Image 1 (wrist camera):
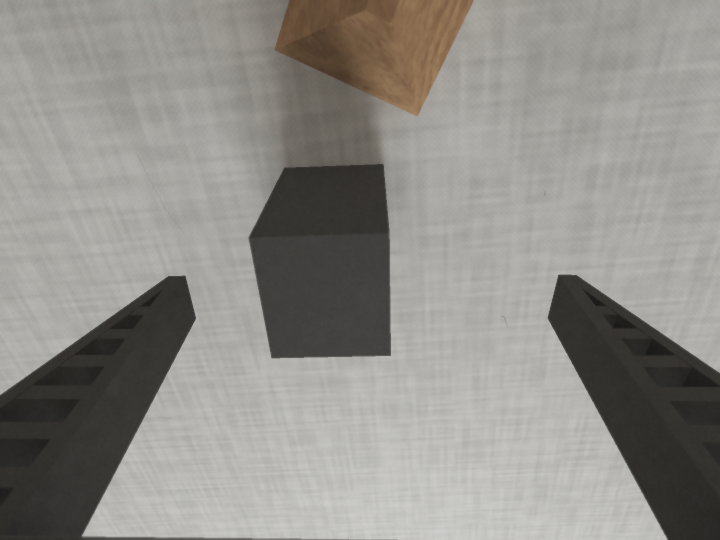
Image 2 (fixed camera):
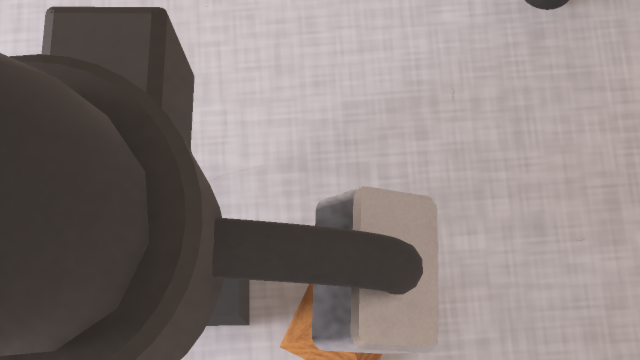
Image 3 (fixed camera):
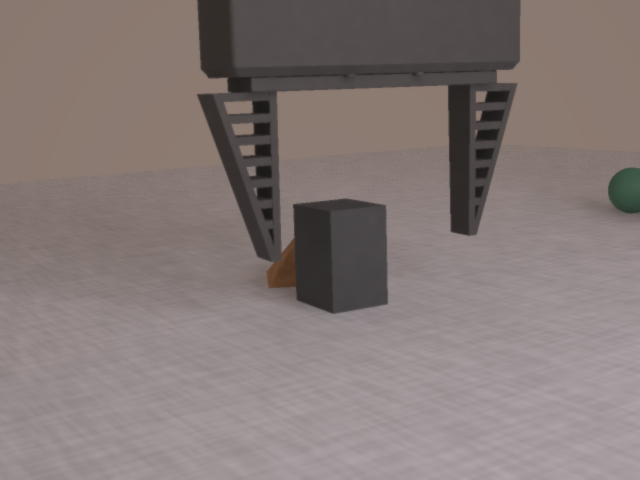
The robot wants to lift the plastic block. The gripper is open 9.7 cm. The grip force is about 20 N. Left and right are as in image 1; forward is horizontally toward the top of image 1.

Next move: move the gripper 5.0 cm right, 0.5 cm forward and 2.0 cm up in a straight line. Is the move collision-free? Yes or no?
No
